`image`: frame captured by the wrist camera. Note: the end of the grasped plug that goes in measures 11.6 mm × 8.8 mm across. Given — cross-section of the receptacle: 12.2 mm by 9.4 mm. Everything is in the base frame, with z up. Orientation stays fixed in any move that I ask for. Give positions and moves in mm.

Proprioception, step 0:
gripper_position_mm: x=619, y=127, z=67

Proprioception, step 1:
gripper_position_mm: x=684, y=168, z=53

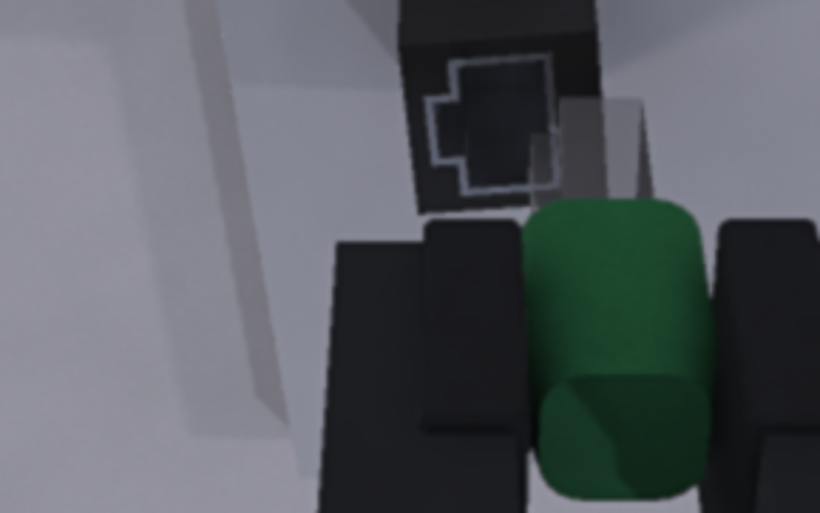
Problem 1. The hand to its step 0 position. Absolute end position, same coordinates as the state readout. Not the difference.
x=619, y=127, z=67

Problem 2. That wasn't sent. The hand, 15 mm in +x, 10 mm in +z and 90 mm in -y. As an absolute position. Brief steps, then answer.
Now at x=684, y=168, z=53
Move by x=15, y=-90, z=10
x: 684 + 15 = 699
y: 168 - 90 = 78
z: 53 + 10 = 63
Answer: x=699, y=78, z=63
